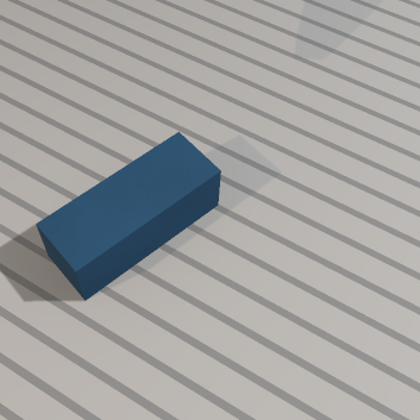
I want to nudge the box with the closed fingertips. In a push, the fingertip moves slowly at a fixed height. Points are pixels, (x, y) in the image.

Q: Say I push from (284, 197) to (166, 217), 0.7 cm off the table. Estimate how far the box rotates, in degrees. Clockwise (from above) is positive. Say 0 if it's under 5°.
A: -17
